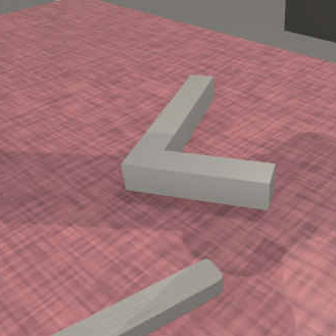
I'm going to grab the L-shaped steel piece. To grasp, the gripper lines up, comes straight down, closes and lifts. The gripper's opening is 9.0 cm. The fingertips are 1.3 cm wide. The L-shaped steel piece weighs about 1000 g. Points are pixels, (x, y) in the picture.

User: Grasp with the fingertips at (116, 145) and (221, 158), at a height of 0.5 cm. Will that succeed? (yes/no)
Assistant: yes
